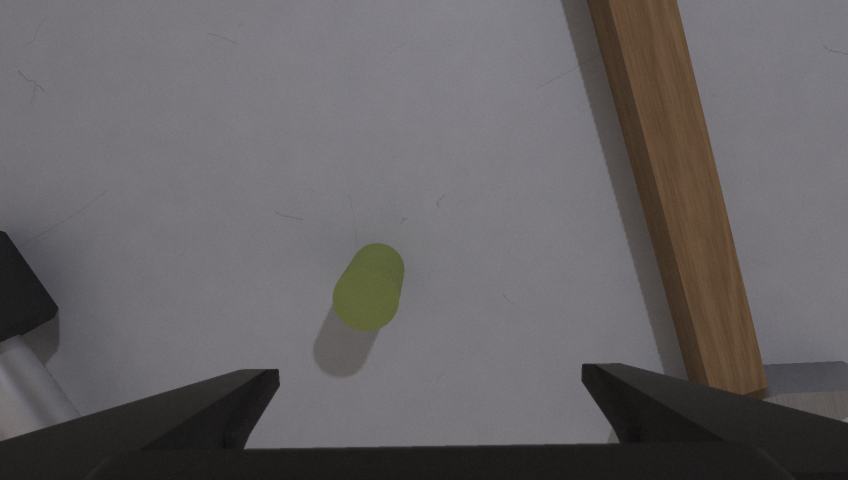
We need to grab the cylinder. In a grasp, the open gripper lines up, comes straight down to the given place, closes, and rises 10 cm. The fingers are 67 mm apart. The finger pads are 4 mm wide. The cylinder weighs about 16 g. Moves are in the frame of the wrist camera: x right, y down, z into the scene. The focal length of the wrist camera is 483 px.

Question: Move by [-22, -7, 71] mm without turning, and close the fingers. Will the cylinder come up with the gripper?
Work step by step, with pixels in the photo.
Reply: Open fingertips: [278, 304] and [459, 301]
Their height above the table: 31 mm
Way in: clear.
The fingers overlap it by 11 mm from their tips.
Width at the pads: 21 mm
Once gripped, the pads press on it about 15° from head-on.
Weight: about 16 g
Center of mass: [372, 282], 5 mm horizontally from the middle of where it's gripped
The pads can hold that.
Answer: Yes

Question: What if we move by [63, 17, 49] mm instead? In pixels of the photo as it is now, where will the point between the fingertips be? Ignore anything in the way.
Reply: [622, 385]

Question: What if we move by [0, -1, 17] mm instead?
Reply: [429, 351]

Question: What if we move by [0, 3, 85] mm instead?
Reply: [427, 322]

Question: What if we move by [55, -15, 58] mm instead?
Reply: [587, 283]

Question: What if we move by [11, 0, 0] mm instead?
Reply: [478, 374]

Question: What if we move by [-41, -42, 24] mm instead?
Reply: [277, 194]

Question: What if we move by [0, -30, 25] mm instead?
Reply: [428, 238]

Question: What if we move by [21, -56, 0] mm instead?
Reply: [525, 124]
